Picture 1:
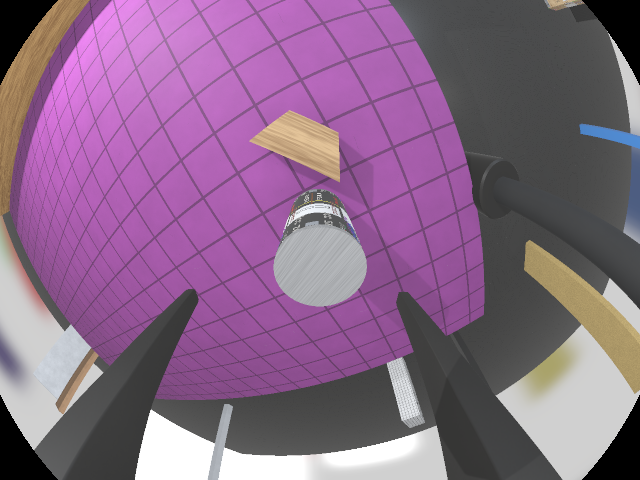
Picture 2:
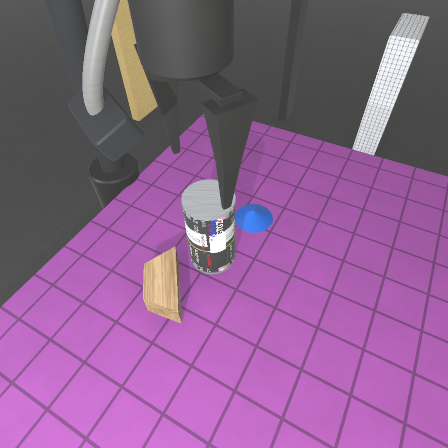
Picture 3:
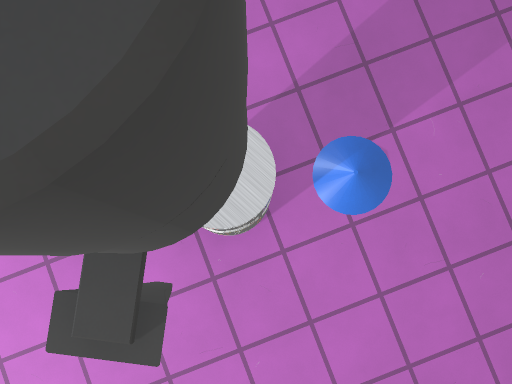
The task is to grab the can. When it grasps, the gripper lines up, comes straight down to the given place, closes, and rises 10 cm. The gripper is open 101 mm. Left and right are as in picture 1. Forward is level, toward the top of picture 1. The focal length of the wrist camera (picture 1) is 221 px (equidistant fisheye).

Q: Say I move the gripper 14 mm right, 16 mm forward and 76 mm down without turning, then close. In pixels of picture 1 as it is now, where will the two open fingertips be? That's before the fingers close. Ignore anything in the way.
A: (253, 215) and (385, 216)

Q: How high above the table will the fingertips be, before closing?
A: 96 mm

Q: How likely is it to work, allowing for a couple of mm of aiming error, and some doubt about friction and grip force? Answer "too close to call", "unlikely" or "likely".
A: unlikely

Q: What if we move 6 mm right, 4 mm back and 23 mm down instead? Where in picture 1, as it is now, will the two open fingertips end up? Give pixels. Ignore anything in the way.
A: (223, 277) and (393, 278)

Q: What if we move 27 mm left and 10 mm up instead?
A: (149, 301) and (345, 315)

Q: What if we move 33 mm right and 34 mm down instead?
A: (269, 262) and (427, 261)

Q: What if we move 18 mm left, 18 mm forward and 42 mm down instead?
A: (195, 231) and (352, 230)

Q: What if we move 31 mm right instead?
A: (252, 298) and (449, 292)

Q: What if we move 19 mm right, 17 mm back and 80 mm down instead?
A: (265, 252) and (385, 252)

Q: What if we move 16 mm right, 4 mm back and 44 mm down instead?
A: (247, 259) and (397, 259)

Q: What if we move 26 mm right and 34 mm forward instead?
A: (229, 232) and (459, 233)
